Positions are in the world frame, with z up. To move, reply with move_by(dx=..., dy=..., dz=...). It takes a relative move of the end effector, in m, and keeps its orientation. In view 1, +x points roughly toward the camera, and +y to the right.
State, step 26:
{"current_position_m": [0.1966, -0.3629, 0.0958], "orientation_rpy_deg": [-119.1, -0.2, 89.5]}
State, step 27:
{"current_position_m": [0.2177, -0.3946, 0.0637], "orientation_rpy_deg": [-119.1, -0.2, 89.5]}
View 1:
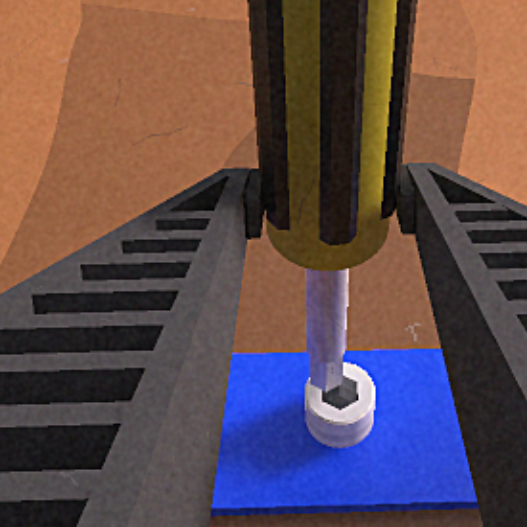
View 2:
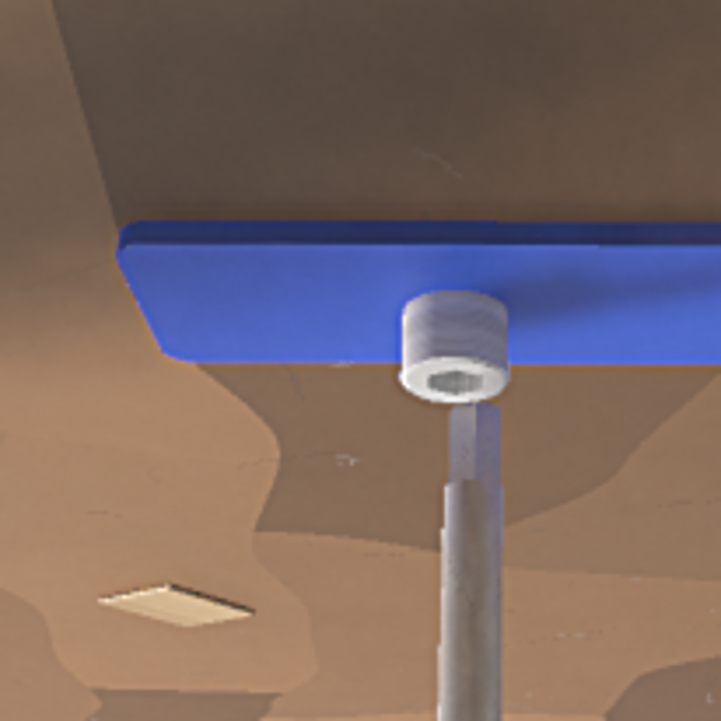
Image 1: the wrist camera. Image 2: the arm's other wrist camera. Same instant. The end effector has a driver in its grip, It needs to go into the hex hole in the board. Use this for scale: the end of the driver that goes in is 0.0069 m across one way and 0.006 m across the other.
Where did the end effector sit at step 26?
[0.1966, -0.3629, 0.0958]
